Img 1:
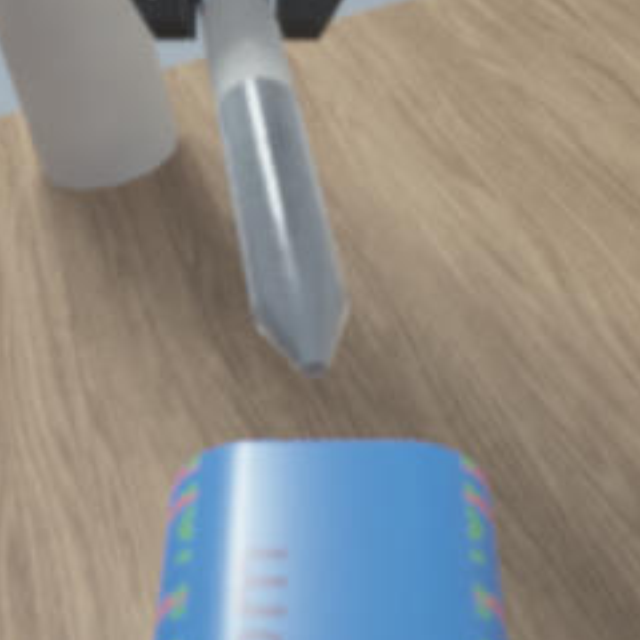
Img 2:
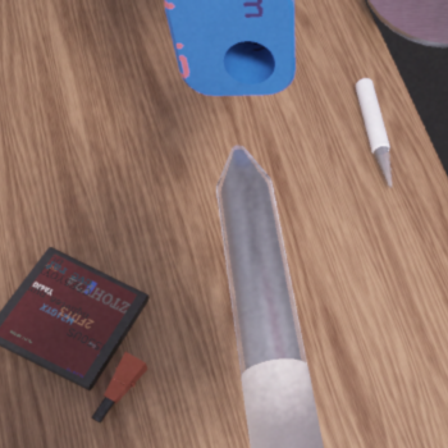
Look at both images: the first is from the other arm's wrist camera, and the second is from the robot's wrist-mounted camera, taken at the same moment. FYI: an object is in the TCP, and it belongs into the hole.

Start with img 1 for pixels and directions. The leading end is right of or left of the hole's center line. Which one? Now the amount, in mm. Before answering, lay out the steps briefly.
Leading end at (315, 370), hole at (297, 579)
Gap along the axis ≈ 25.9 mm
Pushed straight in, it lands at (312, 575)
Its miss has a component of 15.0 px right
Scale that way ≈ 11.17 px/mm
Offset = 15.0 / 11.17 = 1.3 mm
=> 1.3 mm right
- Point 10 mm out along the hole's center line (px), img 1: (299, 493)
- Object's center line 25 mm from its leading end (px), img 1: (282, 223)
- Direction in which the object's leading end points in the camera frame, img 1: [0.16, 0.72, -0.68]
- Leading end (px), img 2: (238, 150)
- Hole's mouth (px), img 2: (249, 63)
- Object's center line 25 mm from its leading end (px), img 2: (255, 253)
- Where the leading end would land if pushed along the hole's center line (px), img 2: (243, 61)
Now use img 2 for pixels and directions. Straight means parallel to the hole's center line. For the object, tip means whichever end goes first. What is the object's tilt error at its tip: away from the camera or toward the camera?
The tip is off by 2° away from the camera.
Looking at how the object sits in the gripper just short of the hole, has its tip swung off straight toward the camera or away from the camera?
Its tip has swung 2° away from the camera.
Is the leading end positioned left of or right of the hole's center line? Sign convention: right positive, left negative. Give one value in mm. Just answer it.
-1.4
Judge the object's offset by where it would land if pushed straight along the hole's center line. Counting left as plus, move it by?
-1.4 mm
